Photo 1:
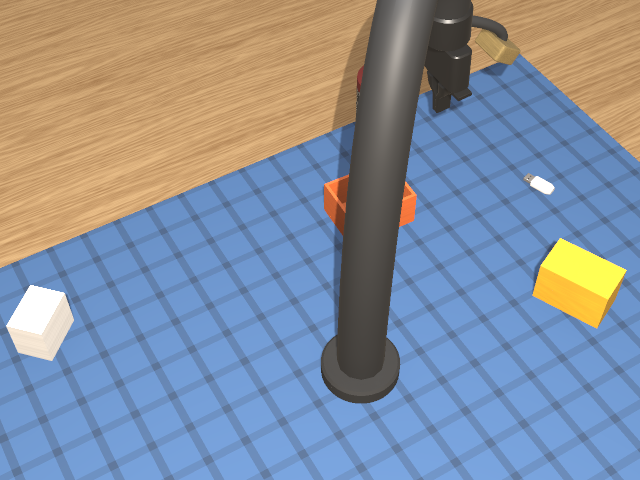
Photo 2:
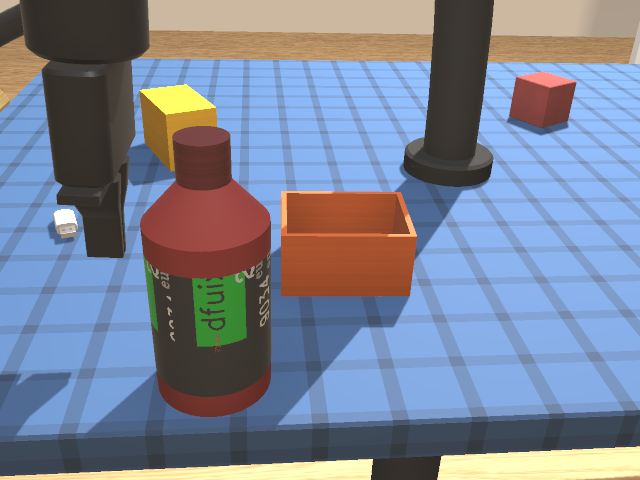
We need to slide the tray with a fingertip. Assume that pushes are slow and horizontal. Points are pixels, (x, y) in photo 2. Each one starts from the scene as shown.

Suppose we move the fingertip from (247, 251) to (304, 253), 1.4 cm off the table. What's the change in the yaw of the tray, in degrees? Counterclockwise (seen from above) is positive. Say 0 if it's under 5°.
0

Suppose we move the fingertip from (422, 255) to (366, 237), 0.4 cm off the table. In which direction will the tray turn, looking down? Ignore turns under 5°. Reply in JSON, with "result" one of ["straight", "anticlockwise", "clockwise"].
{"result": "anticlockwise"}

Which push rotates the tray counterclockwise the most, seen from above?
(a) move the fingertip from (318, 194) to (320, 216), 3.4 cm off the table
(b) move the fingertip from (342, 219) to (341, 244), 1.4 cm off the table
(a)

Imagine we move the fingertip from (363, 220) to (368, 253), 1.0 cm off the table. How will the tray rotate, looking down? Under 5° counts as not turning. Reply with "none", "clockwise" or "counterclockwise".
clockwise

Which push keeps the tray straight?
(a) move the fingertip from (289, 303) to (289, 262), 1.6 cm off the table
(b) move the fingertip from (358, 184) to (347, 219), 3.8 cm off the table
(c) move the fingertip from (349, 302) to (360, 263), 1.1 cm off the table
(b)

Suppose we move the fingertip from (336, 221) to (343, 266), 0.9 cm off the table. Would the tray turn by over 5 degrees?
No

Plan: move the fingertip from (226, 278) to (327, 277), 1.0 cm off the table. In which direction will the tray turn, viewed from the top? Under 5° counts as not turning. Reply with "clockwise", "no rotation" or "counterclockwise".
counterclockwise
